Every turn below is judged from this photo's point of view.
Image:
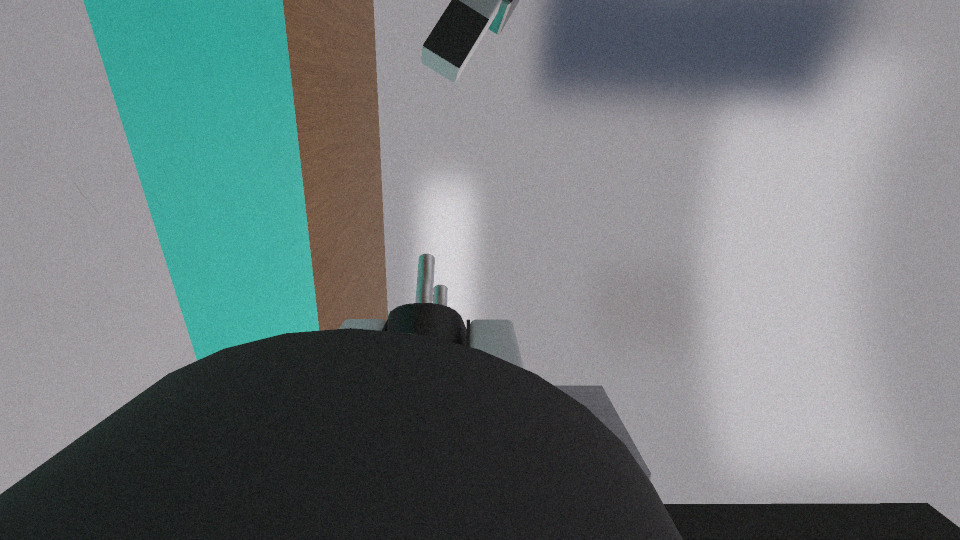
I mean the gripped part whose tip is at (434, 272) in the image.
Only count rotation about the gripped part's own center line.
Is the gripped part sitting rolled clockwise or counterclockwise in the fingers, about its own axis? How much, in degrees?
8° counterclockwise

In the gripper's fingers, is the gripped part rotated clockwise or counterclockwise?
counterclockwise

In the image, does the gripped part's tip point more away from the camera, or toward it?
away
